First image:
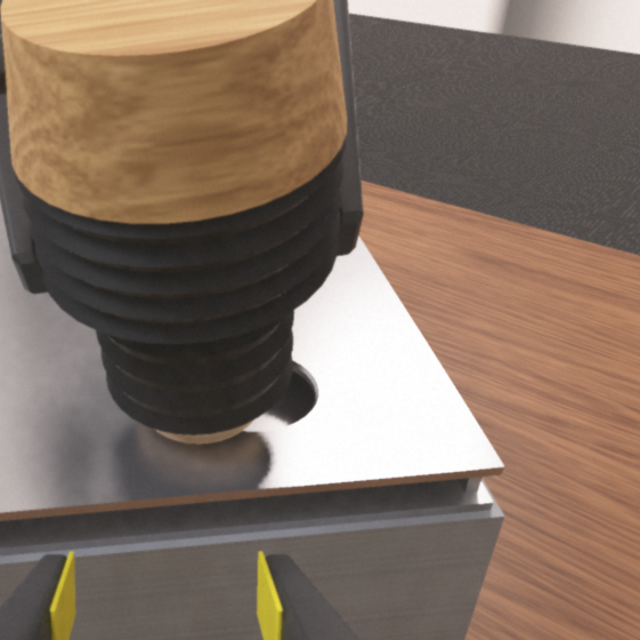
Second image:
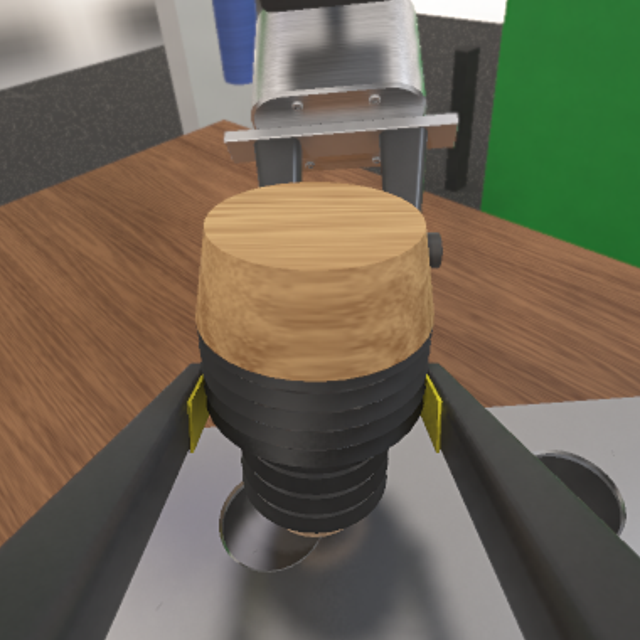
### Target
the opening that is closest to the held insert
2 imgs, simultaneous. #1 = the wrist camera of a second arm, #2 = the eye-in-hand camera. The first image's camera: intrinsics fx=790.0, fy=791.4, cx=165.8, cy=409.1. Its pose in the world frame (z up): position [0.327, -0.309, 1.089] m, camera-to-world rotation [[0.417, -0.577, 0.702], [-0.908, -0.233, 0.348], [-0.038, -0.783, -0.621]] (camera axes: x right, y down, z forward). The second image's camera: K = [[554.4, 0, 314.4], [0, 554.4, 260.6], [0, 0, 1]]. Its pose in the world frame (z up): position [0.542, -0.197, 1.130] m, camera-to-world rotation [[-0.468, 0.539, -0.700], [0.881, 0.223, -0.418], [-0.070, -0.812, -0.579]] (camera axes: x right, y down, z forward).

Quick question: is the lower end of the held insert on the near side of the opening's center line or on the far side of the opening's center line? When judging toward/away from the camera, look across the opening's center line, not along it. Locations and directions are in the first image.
Near side
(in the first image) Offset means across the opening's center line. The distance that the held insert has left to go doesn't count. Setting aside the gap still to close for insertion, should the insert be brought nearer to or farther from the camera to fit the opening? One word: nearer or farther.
farther
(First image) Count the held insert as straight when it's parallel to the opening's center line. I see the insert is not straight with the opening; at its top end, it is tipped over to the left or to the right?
It is tipped to the left.
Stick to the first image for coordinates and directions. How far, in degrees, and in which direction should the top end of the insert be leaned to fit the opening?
3° to the right
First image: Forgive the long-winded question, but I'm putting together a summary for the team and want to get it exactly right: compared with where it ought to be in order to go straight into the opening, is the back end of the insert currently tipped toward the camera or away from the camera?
Toward
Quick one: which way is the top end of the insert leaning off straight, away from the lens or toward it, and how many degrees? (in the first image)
Toward the lens, 9°
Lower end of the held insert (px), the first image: (201, 397)
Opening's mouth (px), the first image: (252, 388)
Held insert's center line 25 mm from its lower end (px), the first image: (193, 315)
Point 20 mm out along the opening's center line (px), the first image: (254, 318)
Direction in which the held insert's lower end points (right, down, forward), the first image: [0.10, 0.68, 0.73]
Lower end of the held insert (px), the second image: (314, 494)
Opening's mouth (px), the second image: (272, 516)
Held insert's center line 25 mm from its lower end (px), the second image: (314, 432)
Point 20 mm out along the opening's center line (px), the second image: (264, 477)
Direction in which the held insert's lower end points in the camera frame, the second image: [0.00, 0.89, 0.46]
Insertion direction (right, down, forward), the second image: [0.07, 0.81, 0.58]
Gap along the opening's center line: 2.4 mm
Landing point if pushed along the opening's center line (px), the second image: (315, 498)
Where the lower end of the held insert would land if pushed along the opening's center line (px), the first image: (201, 405)
